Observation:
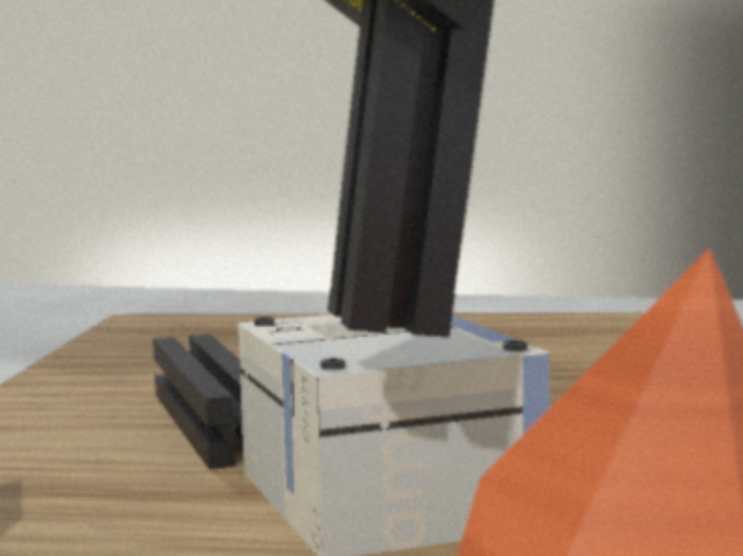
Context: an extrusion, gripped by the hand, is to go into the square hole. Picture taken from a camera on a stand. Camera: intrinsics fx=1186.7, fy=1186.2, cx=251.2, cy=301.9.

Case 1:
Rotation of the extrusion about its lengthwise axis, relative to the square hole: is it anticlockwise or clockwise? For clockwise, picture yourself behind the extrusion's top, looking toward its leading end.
Clockwise
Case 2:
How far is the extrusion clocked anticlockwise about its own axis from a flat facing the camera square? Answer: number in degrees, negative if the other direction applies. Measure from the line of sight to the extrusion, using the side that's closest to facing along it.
16
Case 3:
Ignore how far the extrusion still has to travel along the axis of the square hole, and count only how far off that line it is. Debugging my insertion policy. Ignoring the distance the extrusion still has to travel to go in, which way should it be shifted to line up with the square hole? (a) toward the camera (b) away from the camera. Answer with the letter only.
b
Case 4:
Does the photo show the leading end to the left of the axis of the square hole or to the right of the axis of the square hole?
Right
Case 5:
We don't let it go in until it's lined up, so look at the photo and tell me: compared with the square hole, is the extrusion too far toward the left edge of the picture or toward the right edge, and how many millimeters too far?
Toward the right edge, 6.5 mm
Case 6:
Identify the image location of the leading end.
(386, 323)
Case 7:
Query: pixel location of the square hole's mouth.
(357, 325)
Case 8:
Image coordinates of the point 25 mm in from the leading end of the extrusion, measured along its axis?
(401, 198)
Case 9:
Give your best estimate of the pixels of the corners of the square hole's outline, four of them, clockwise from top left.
(303, 322), (381, 315), (413, 329), (330, 337)
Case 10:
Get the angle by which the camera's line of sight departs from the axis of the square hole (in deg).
79
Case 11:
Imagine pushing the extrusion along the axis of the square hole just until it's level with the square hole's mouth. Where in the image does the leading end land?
(387, 386)
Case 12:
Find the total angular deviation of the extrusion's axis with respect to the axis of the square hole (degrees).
8
